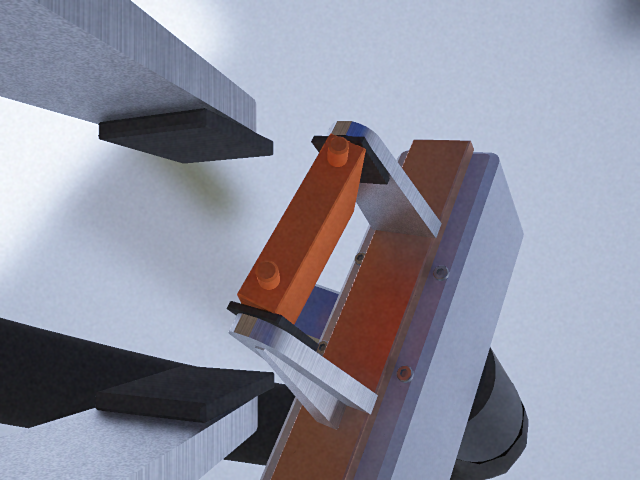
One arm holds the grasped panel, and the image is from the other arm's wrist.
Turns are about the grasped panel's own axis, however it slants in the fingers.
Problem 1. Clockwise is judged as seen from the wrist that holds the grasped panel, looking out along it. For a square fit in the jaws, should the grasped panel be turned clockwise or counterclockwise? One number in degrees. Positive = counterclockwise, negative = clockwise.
-4

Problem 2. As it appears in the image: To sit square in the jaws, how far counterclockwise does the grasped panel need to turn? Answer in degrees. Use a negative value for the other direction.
+4
